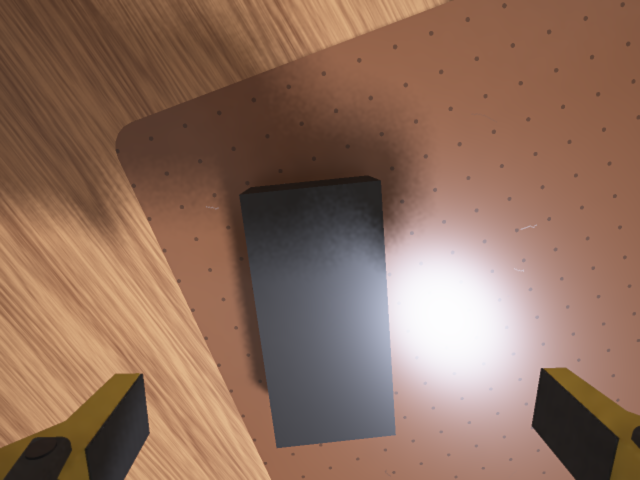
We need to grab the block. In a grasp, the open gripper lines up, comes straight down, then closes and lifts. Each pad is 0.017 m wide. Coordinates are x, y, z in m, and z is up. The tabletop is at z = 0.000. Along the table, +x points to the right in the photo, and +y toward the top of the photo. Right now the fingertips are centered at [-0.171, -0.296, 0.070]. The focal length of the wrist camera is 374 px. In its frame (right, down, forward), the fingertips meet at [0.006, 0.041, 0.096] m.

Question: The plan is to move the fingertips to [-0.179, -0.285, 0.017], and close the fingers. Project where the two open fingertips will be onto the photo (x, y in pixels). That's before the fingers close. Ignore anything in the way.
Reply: [180, 289] and [439, 287]

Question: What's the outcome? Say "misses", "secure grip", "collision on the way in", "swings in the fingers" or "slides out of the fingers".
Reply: secure grip

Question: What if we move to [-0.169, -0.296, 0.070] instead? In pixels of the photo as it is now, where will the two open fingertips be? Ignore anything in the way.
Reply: [153, 403] and [541, 397]

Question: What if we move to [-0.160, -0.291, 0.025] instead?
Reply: [227, 310] and [494, 308]

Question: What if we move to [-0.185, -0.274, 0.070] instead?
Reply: [76, 323] and [492, 320]

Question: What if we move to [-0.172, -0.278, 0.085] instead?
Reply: [98, 377] and [581, 370]
